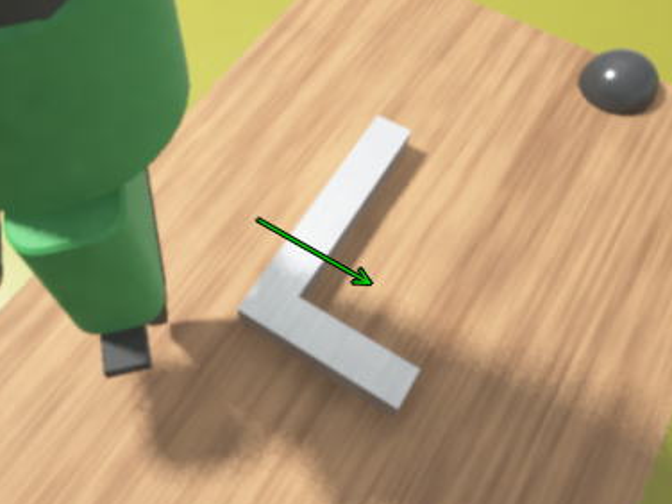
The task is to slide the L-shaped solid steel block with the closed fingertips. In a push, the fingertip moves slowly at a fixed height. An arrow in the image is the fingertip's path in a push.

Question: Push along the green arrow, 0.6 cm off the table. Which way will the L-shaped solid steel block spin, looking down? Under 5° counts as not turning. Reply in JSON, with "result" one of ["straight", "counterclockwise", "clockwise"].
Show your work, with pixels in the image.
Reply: The push goes from (258, 220) to (369, 283).
In the image, it goes mostly right.
The center of mass is at (334, 261).
The push's line passes through the center of mass.
Pushing right, through the center of mass, slides it with almost no turn.
Answer: {"result": "straight"}
